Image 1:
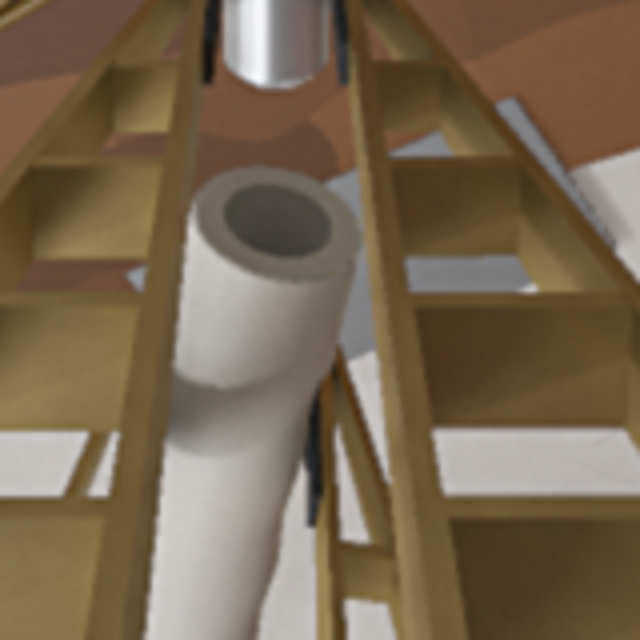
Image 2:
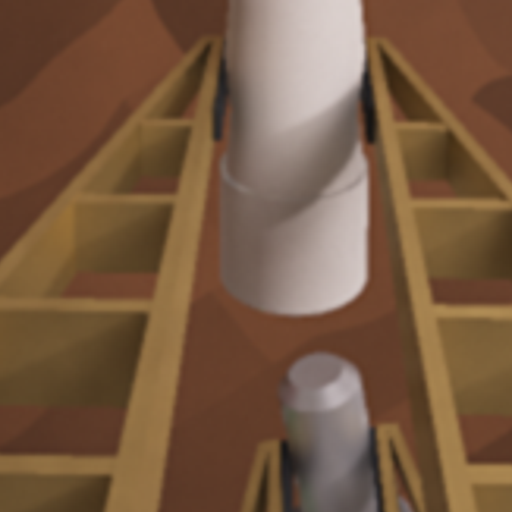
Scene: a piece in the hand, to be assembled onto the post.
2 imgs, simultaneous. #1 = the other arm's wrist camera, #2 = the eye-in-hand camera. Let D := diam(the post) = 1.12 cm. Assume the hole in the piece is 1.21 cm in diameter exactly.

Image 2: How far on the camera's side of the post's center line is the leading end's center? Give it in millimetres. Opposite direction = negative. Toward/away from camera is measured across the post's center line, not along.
+3.2
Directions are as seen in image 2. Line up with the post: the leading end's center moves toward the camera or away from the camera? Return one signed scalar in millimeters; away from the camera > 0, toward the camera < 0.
+3.2
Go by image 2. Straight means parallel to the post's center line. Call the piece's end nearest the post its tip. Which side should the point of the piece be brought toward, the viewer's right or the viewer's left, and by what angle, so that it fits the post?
The viewer's right, 10°
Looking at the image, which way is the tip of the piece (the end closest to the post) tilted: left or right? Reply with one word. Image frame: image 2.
left
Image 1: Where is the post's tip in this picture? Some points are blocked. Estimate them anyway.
(276, 69)
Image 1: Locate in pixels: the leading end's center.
(277, 219)
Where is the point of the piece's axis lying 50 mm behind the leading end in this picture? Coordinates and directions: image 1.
(200, 571)
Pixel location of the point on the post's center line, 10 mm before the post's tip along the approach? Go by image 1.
(276, 149)
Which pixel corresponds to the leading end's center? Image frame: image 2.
(292, 273)
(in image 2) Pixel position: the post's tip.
(315, 371)
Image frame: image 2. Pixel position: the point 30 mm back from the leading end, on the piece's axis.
(294, 52)
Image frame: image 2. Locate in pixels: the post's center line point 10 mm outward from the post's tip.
(303, 304)
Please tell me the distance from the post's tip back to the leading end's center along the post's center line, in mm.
16.5 mm
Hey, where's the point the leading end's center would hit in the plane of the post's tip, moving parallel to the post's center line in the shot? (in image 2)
(314, 386)
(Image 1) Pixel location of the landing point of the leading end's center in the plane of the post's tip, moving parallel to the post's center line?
(278, 86)
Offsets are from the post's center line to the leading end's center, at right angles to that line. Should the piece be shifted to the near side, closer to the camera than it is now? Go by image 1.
No
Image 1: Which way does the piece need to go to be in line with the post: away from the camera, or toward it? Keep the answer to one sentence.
It needs to go away from the camera.
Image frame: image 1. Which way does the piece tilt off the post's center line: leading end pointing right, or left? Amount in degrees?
right, 10°
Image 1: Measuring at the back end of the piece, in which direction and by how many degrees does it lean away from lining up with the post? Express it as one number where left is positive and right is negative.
+10°
